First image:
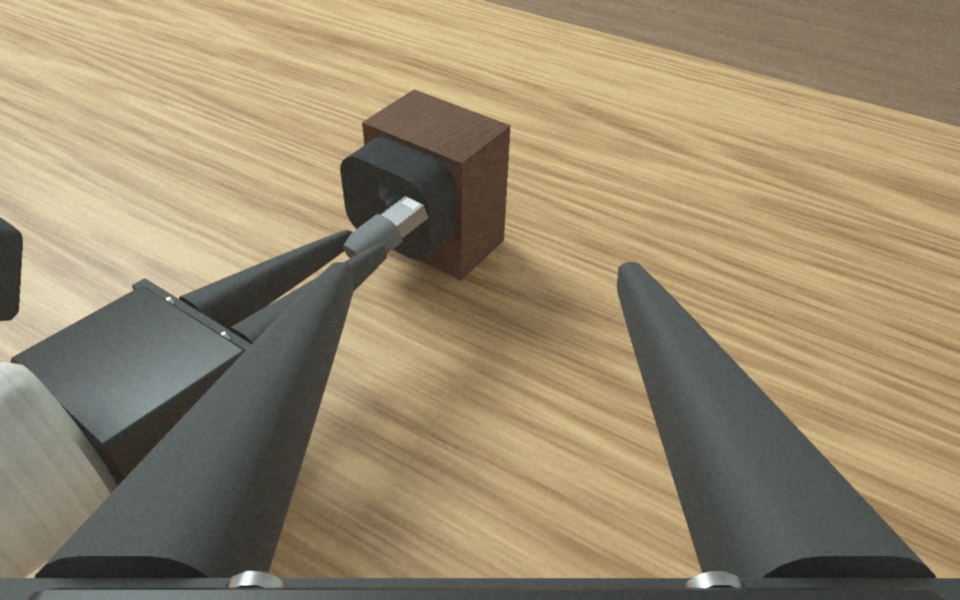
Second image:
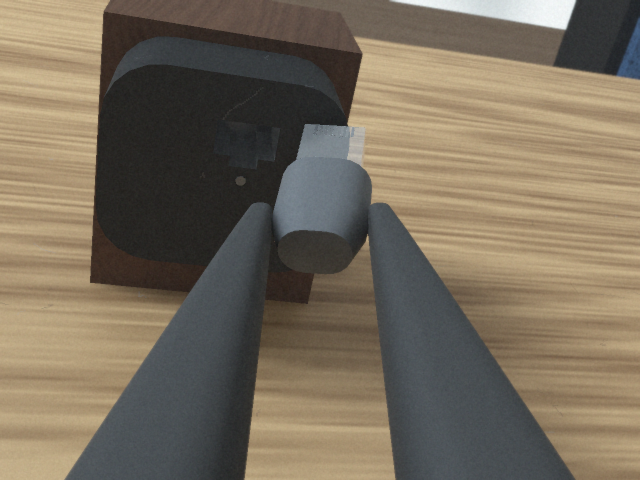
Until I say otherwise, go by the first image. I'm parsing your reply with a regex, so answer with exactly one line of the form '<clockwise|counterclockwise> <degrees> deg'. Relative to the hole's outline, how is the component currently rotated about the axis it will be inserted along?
counterclockwise 11 deg

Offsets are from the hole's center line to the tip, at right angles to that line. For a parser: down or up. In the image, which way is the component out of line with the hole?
down

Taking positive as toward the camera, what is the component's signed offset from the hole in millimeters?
+14 mm

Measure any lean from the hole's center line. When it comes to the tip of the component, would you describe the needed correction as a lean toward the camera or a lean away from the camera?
Away
